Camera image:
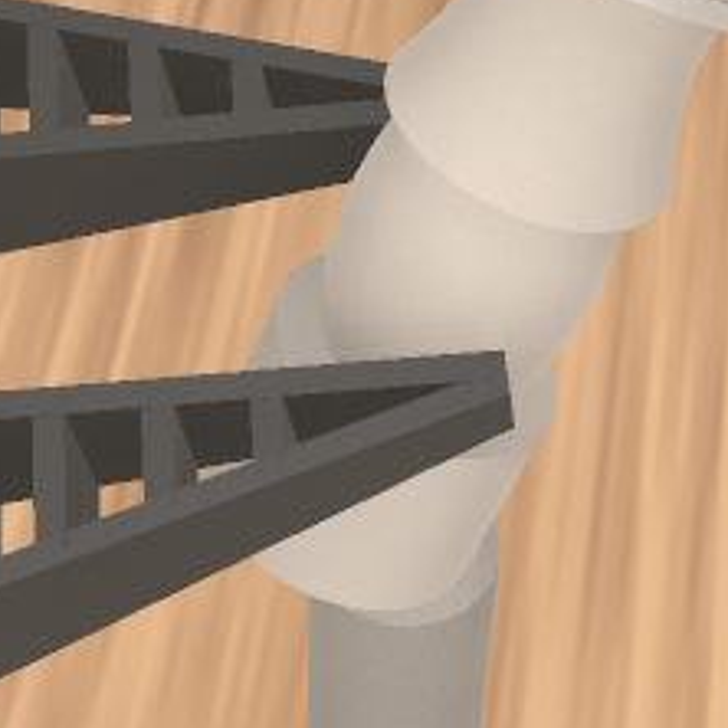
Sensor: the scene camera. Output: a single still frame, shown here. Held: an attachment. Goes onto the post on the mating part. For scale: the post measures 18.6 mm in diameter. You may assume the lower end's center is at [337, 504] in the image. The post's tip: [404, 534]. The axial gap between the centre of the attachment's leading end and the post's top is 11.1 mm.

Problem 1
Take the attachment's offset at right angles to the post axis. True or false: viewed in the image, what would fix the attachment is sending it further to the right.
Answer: True

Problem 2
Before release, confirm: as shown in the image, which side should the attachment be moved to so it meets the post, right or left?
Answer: Right

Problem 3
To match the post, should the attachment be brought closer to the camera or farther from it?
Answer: Farther

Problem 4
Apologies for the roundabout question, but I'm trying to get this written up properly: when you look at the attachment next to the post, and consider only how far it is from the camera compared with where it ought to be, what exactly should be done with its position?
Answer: Move it farther from the camera

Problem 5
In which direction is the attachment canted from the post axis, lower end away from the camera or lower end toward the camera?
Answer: toward

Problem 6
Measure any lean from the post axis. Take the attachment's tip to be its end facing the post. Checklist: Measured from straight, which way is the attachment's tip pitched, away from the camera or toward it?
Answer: The tip is pitched 11° toward the camera.

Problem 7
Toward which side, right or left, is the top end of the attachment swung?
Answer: right

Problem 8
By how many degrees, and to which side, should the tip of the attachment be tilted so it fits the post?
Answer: 19° to the right

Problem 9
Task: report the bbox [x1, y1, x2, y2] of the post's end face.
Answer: [329, 474, 480, 596]

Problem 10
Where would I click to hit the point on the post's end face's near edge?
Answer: [402, 597]

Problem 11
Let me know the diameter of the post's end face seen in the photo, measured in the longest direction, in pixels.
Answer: 151

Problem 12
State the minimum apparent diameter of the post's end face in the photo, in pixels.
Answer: 122

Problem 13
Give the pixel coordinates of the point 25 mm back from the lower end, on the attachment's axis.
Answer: [437, 309]

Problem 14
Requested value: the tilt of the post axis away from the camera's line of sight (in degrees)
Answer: 35

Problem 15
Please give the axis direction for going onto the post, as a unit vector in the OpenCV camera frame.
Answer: [0.05, 0.59, 0.81]

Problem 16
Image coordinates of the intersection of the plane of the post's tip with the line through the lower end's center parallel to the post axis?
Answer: [336, 572]

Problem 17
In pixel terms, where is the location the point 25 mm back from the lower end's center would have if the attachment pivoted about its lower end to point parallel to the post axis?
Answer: [341, 331]

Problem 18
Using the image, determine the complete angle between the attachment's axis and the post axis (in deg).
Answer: 22
